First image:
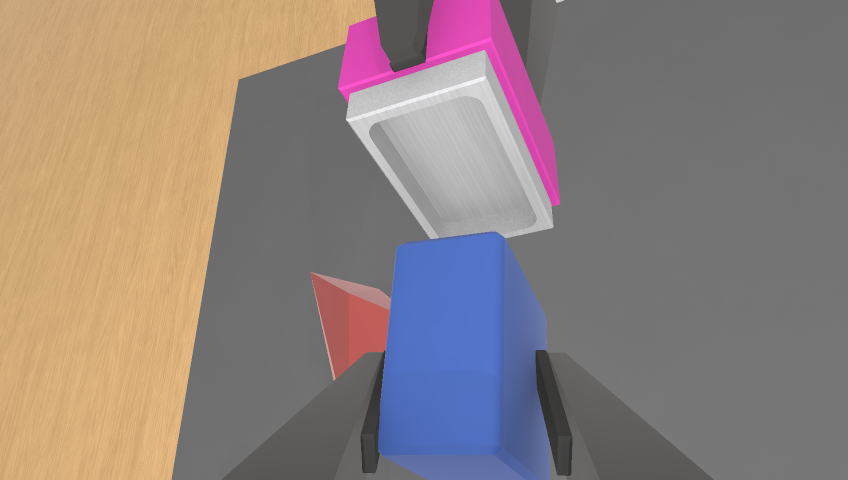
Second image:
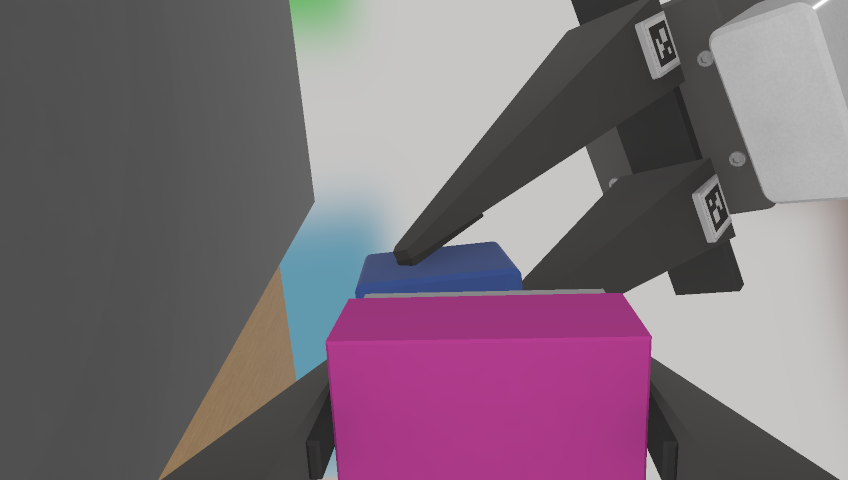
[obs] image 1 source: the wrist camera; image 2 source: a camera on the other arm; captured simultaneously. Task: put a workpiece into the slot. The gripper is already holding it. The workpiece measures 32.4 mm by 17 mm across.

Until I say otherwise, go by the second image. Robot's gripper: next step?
Tilt the workpiece's rear end 6° to the right and 5° nearer to the camera, pivoting on its leading end. Twist it 3° anticlockwise, as seen from its rear end. Move the workpiece 0.78 cm to the right. Then guide it straight in.
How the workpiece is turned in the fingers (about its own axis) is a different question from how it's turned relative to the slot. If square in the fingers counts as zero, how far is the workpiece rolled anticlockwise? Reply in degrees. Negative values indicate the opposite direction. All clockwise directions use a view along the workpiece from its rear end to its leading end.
18
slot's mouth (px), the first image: [458, 180]
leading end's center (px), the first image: [477, 280]
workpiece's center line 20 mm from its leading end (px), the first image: [473, 399]
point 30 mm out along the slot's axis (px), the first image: [457, 333]
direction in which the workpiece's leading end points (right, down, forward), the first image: [0.07, -0.87, 0.49]
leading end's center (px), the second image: [442, 319]
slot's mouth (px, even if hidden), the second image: [484, 356]
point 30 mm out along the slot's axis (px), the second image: [481, 296]
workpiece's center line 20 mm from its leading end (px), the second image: [437, 293]
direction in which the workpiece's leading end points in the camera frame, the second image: [0.03, 0.17, -0.98]
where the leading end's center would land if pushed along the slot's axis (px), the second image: [437, 354]
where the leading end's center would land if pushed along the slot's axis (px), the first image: [476, 206]
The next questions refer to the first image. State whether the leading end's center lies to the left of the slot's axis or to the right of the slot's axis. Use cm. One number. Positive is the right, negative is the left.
0.32
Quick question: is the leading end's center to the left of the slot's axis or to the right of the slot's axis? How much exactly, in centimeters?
0.32 cm right
